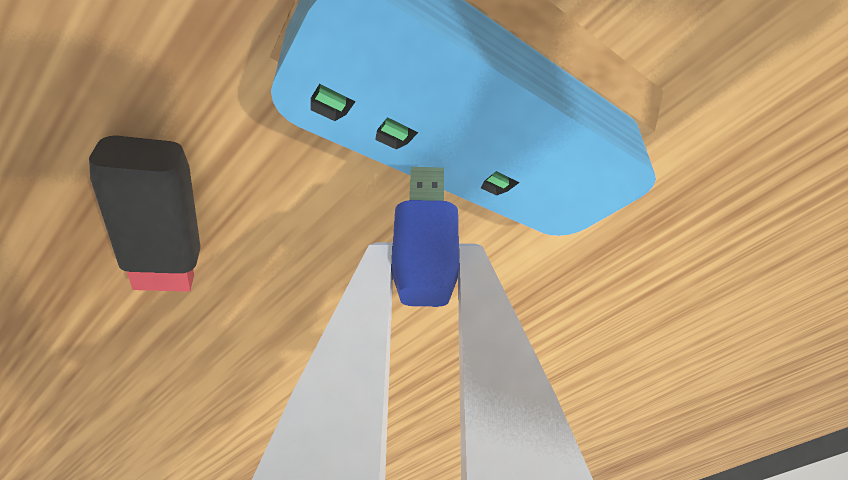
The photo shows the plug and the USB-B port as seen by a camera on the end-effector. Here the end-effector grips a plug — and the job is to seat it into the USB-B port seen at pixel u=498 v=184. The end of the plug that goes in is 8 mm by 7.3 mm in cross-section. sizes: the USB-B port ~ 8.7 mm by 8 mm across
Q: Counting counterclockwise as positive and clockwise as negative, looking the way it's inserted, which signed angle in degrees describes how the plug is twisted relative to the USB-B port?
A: 34°
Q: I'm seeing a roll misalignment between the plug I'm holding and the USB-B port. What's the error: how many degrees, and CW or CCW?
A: 34° CCW
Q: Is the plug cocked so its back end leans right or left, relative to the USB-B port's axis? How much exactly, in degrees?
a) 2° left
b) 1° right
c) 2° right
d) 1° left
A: a
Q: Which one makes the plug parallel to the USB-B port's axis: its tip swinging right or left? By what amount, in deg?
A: Left, 2°
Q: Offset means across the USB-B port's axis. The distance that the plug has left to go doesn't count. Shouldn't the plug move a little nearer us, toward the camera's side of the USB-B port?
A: No
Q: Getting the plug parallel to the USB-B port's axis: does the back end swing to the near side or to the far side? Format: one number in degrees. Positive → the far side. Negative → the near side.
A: 0
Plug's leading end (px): (427, 176)
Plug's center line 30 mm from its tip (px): (425, 285)
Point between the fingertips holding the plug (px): (425, 246)
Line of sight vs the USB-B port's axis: 52°
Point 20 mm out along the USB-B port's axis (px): (505, 246)
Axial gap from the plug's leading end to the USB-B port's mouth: 6.5 mm
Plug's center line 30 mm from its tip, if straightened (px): (429, 285)
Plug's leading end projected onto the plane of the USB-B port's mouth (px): (427, 156)
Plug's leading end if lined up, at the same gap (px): (500, 203)
